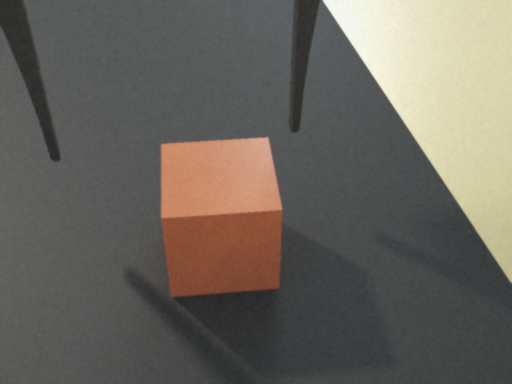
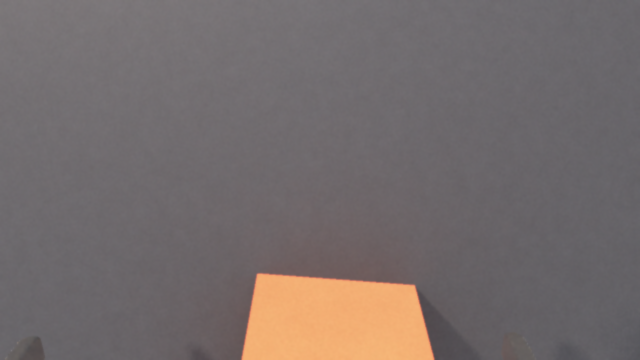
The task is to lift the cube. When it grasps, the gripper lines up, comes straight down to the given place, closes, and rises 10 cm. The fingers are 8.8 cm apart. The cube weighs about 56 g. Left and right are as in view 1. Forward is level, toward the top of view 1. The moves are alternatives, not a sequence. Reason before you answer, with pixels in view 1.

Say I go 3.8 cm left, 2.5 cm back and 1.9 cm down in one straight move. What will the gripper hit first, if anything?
Path of the gripper's tip: (178, 142) to (75, 224)
Height above the table: 3.5 cm to 1.5 cm
After 1.9 cm, a finger hits the cube at (256, 138).
Answer: The cube

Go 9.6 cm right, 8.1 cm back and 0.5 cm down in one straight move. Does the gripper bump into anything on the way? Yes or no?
Path of the gripper's tip: (178, 142) to (475, 320)
Height above the table: 3.5 cm to 3.0 cm
After 5.5 cm, a finger hits the cube at (162, 217).
Answer: Yes

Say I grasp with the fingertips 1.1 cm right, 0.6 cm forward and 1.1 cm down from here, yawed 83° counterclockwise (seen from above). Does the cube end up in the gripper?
Open fingertips: (206, 93) and (212, 231)
Their height above the table: 2.4 cm
Way in: a finger hits the cube at (217, 204).
Answer: No.
